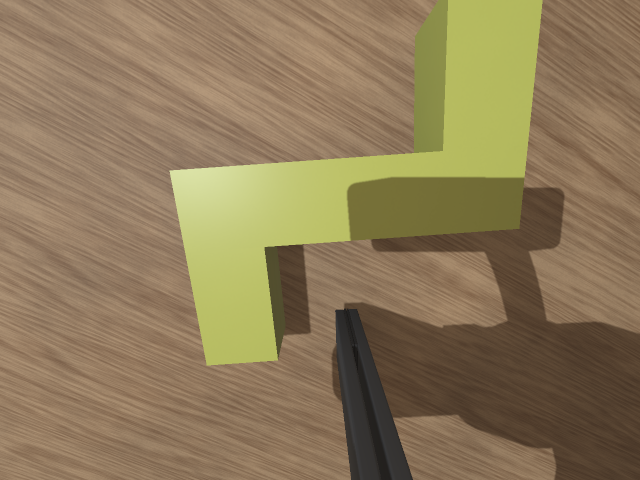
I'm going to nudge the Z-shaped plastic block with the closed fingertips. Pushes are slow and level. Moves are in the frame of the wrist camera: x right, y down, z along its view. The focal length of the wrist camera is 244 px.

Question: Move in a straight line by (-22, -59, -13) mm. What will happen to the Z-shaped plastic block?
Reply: It slides, and turns clockwise by about 20° (seen from above).
